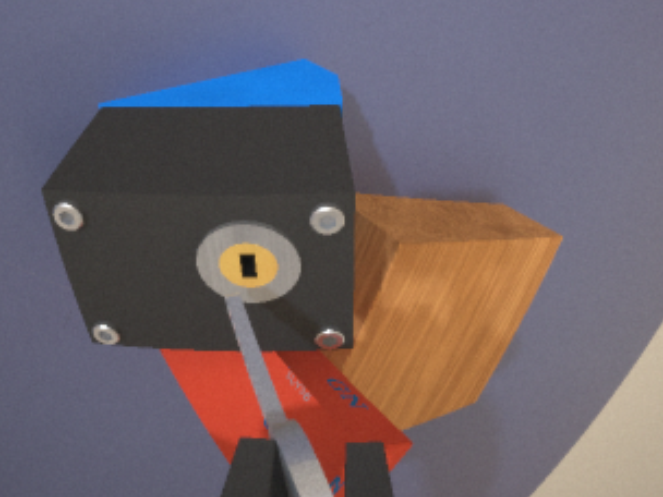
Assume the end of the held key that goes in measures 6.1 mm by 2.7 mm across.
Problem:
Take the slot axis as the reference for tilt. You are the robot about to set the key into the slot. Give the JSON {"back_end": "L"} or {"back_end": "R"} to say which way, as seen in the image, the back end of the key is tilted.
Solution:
{"back_end": "R"}

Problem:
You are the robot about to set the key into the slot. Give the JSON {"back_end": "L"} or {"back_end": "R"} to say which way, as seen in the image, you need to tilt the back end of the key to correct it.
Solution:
{"back_end": "L"}

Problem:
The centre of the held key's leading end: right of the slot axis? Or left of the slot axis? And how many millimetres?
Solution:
Left, 2.6 mm

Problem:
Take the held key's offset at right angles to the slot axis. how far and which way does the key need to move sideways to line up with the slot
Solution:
2.6 mm right
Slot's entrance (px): [248, 266]
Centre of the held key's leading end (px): [231, 297]
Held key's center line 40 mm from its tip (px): [297, 473]
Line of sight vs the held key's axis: 44°
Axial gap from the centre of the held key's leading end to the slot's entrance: 9.8 mm
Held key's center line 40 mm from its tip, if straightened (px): [213, 480]
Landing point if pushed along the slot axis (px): [235, 264]
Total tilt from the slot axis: 17°
